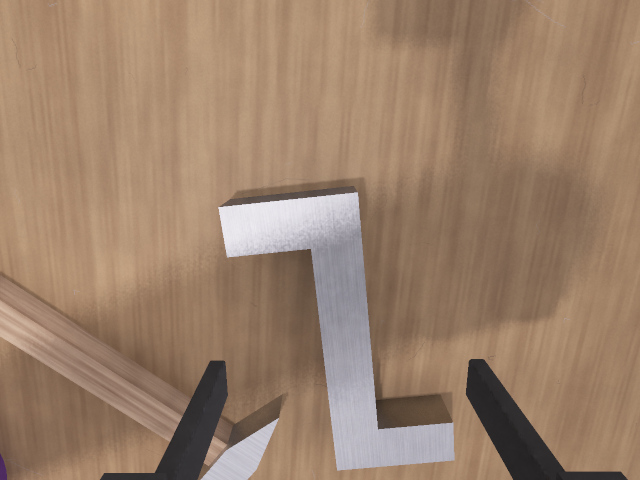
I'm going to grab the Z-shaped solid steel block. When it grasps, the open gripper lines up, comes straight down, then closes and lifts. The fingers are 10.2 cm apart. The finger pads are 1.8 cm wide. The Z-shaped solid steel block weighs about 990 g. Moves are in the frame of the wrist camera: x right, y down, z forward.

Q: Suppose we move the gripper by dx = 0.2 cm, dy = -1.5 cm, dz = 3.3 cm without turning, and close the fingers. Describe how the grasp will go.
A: It's held firmly, and lifts cleanly.
